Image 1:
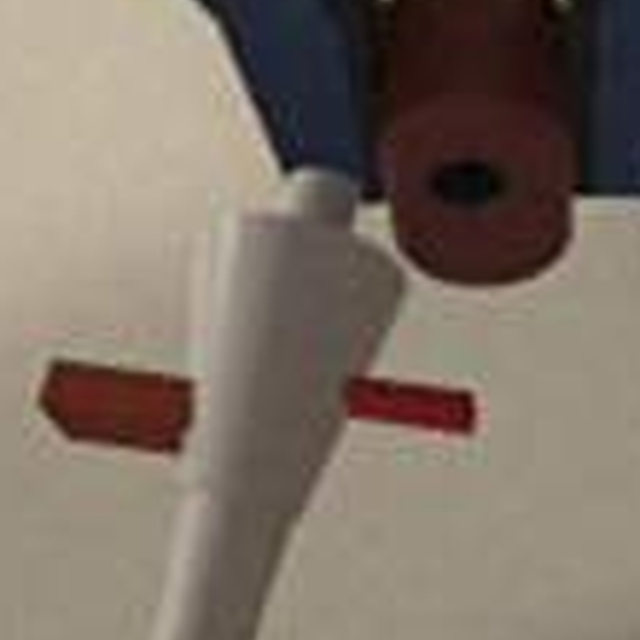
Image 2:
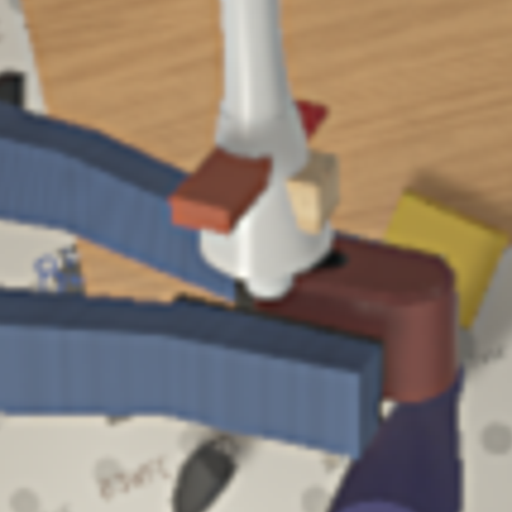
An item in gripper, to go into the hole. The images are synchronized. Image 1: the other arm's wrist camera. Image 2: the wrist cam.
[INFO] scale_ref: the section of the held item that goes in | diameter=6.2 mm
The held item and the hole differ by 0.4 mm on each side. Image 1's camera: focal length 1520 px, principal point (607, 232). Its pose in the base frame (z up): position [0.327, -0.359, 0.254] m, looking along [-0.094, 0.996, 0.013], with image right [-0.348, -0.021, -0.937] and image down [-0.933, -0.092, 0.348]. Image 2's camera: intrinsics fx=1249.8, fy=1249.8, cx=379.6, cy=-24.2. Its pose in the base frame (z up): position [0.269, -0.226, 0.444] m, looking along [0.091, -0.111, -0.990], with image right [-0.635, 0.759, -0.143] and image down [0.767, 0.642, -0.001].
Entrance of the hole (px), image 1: (467, 183)
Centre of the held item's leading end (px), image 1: (325, 185)
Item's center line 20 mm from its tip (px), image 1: (268, 403)
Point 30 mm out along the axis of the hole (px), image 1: (469, 504)
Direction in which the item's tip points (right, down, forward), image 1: [0.14, -0.87, 0.47]
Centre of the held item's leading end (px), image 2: (269, 281)
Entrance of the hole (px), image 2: (324, 259)
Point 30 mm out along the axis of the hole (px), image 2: (319, 62)
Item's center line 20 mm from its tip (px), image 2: (261, 159)
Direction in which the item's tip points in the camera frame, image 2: [0.02, 0.90, 0.43]
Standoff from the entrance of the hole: 1.8 mm
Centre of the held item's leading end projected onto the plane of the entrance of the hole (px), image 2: (270, 294)
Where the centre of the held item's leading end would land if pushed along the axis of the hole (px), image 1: (326, 168)
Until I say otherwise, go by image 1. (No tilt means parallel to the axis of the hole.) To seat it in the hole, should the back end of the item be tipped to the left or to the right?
right
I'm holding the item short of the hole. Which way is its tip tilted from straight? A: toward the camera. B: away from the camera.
A
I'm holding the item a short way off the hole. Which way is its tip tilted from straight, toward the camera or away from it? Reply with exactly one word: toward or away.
toward
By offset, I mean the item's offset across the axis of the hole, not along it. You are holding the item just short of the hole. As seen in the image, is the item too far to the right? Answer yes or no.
No
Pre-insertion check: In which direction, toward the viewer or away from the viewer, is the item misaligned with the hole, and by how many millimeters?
Toward the viewer, 1.7 mm
